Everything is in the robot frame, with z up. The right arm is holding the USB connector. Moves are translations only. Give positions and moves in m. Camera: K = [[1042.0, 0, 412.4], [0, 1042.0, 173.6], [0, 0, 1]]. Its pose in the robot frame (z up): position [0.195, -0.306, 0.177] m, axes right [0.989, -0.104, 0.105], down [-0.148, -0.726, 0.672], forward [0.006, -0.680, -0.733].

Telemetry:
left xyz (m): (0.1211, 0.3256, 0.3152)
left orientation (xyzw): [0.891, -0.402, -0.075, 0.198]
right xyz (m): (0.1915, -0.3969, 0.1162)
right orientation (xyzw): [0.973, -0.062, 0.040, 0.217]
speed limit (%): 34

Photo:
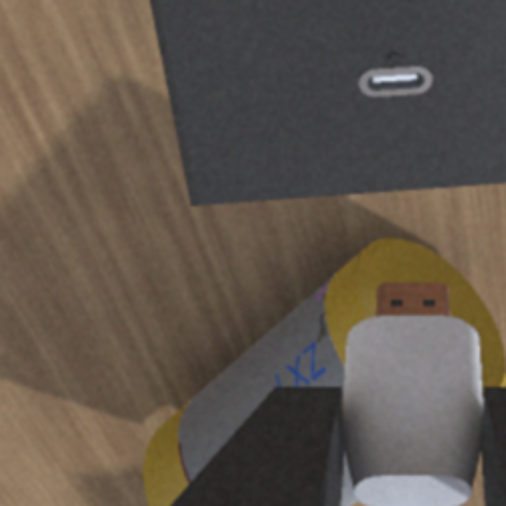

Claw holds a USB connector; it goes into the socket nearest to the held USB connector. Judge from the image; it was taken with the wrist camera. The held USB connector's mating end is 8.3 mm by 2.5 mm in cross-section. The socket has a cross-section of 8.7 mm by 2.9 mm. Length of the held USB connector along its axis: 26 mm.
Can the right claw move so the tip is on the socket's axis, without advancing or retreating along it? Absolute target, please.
(0.1932, -0.4012, 0.1162)
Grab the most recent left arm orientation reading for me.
[0.891, -0.402, -0.075, 0.198]
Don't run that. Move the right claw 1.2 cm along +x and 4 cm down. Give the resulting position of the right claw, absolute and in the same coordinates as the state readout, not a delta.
(0.2035, -0.3969, 0.0762)
